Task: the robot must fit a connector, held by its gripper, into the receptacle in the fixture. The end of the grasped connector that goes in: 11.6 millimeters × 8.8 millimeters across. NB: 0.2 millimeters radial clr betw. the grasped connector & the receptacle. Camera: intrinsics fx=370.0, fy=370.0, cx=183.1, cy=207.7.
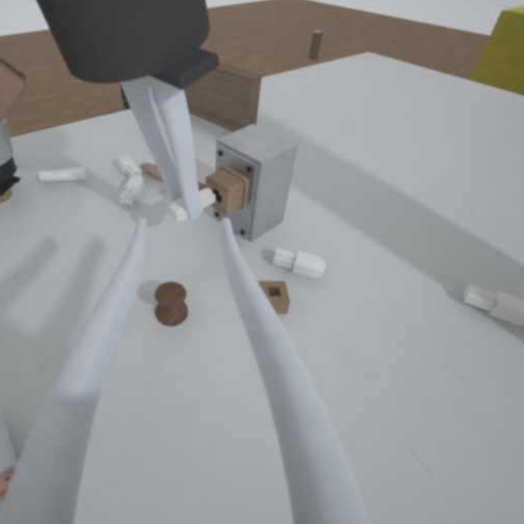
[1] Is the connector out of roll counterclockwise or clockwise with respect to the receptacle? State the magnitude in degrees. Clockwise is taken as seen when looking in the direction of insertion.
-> Unclear from this view: somewhere between 17 degrees clockwise and 11 degrees counterclockwise. I'd look again from closer, or from another side.
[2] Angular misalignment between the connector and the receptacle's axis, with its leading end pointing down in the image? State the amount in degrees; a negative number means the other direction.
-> 0
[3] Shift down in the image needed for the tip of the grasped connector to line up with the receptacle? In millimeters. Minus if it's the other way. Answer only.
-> +2.8
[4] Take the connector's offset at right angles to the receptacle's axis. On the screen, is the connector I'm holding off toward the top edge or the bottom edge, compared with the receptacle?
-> top
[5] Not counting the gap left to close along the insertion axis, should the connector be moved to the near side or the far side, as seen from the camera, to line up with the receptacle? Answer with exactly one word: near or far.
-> near
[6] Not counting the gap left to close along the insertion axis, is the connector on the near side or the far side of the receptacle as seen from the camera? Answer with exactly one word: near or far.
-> far
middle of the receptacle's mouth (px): (216, 196)
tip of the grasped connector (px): (210, 194)
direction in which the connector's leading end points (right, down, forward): [0.77, -0.40, 0.49]
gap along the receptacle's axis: 2.1 mm
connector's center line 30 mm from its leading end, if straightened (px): (179, 210)
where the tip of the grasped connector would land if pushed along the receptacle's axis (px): (212, 193)
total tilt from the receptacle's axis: 0 degrees
